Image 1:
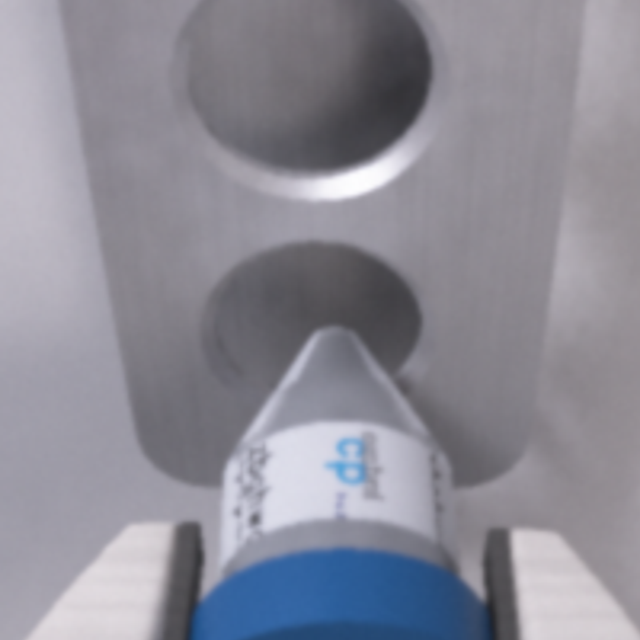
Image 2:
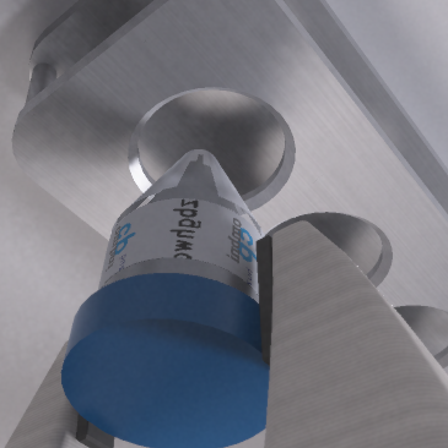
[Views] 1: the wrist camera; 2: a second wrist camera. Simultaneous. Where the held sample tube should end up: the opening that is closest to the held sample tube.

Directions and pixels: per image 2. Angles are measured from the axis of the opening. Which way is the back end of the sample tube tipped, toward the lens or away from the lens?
Toward the lens
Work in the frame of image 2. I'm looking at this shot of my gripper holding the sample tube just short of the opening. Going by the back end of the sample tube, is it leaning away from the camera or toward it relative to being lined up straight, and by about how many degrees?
Toward the camera, 2°
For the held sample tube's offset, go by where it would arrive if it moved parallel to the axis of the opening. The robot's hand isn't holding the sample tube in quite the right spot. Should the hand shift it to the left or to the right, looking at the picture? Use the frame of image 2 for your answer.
It should shift it to the right.
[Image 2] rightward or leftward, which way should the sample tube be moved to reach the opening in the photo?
rightward
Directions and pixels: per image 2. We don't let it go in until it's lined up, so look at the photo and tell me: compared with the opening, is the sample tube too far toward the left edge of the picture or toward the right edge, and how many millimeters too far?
Toward the left edge, 2.3 mm
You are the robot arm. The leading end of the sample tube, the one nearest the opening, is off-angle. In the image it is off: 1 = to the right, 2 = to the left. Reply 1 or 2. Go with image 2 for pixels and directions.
1
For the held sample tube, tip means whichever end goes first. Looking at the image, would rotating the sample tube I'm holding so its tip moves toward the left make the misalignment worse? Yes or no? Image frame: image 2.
No
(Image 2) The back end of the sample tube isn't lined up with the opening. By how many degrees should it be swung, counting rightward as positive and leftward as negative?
+4°
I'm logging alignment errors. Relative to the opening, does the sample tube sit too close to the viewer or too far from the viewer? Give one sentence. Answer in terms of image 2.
It sits too far from the viewer.
